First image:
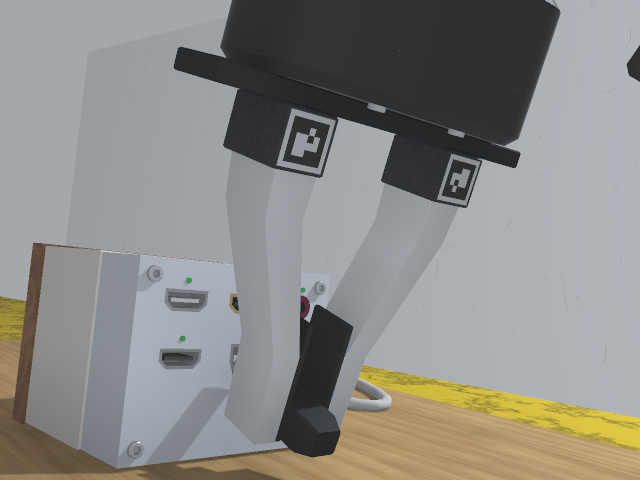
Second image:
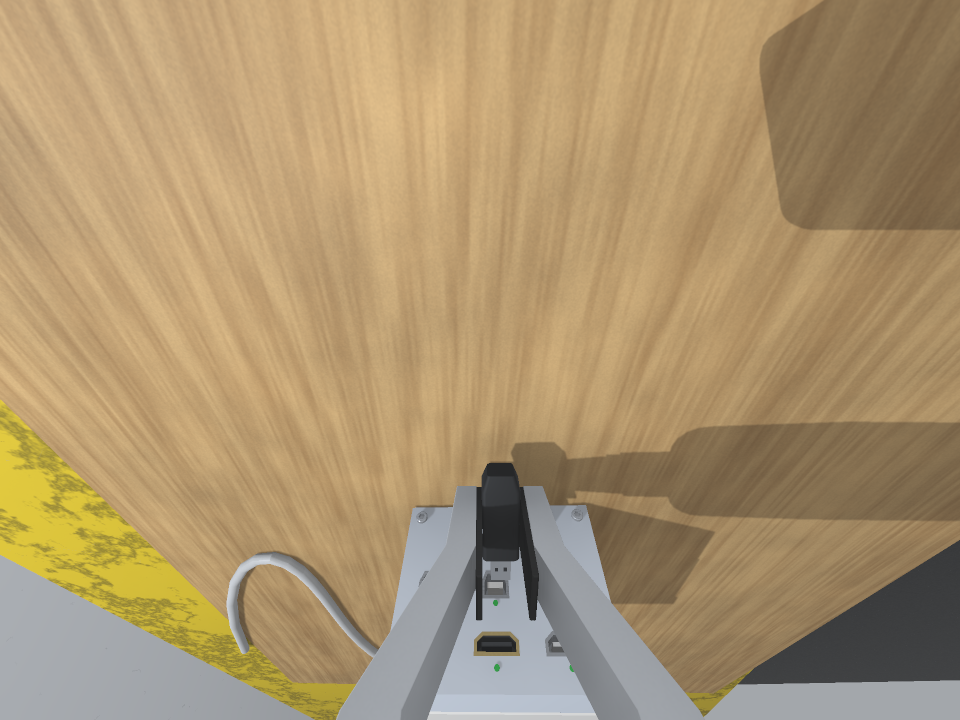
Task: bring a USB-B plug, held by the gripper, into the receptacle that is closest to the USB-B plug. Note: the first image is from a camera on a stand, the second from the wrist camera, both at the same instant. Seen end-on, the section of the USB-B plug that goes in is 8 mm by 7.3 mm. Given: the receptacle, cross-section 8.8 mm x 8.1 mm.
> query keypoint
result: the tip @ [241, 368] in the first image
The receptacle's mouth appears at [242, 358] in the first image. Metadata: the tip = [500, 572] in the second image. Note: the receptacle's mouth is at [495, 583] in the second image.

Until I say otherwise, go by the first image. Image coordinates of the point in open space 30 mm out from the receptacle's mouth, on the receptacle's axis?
[297, 371]

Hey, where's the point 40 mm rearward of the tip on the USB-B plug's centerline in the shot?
[307, 427]

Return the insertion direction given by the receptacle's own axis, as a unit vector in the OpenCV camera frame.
[-0.70, -0.03, 0.72]

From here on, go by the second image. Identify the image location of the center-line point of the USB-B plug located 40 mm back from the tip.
[500, 490]

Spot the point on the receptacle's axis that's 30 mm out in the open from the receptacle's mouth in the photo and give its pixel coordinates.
[493, 547]

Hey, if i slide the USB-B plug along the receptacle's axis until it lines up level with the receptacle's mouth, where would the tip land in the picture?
[500, 575]

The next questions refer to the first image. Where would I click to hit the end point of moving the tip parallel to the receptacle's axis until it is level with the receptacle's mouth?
[236, 367]

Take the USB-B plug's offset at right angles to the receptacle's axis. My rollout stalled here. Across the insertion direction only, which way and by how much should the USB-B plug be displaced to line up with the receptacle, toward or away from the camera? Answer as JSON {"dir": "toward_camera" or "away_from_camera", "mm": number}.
{"dir": "away_from_camera", "mm": 1.6}

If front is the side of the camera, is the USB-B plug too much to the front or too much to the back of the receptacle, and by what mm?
Too much to the front, 1.6 mm.

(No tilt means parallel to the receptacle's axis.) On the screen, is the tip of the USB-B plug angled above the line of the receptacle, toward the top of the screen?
Yes

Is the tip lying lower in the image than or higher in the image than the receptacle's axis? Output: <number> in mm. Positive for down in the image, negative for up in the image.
3.4

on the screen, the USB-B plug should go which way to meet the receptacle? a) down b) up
b

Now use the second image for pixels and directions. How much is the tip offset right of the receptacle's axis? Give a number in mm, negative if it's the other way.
2.3

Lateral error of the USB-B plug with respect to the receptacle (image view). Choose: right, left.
Right
